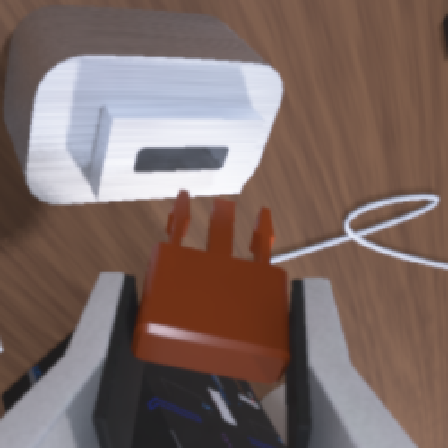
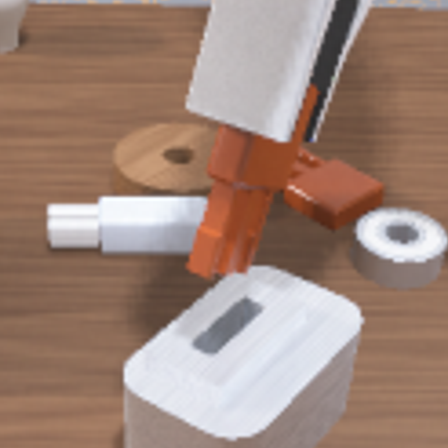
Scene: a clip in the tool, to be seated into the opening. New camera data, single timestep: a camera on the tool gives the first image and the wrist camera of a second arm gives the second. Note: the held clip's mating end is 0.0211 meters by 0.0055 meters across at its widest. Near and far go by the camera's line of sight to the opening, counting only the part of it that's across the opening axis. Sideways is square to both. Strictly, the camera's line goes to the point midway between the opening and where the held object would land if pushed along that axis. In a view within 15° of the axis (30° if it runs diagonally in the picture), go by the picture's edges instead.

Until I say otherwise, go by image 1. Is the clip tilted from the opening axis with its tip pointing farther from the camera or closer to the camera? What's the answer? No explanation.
Farther
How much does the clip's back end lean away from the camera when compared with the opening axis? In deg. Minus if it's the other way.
-20
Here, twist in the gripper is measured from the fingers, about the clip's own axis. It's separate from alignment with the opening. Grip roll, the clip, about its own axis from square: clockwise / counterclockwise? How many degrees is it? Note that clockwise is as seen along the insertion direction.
Clockwise, 14 deg
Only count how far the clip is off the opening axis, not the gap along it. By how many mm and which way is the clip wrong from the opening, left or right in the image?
0.9 mm right
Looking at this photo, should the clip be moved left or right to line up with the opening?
It should be moved left.
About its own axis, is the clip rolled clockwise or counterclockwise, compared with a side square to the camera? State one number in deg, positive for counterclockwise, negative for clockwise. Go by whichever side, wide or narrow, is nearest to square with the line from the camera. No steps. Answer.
-10
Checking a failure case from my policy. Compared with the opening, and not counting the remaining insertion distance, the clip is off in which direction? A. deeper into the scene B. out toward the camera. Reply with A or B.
A
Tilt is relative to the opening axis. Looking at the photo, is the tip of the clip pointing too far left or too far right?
It's pointing too far right.
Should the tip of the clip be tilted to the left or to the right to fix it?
The tip should be tilted to the left.
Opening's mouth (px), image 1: (182, 159)
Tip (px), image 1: (222, 209)
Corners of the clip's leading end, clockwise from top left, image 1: (179, 188), (270, 208), (263, 229), (174, 209)
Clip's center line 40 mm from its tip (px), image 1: (210, 352)
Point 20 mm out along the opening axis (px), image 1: (221, 215)
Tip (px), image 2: (217, 271)
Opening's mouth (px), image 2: (228, 325)
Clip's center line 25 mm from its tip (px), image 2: (255, 156)
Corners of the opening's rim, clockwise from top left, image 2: (188, 345), (243, 296), (267, 306), (212, 357)
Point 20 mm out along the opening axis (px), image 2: (233, 252)
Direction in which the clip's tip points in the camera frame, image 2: [-0.29, 0.89, 0.34]
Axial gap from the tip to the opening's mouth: 15.8 mm
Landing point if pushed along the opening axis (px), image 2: (214, 328)
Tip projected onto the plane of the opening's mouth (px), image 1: (192, 165)
